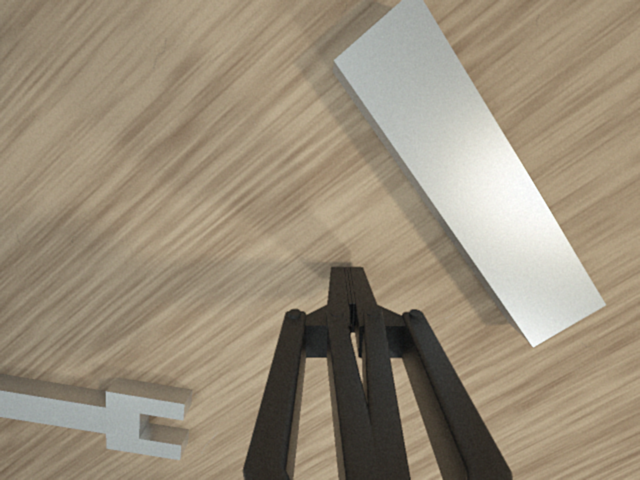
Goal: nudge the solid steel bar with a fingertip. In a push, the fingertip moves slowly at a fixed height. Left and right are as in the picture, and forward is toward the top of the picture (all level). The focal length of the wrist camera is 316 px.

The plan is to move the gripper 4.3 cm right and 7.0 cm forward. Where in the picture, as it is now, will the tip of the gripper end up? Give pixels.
(449, 131)

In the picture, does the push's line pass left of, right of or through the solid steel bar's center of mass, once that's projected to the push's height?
Left of it

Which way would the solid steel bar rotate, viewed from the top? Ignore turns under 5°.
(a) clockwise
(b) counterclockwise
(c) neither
a

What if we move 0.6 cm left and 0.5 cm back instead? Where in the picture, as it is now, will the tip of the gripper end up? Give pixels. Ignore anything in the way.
(334, 288)
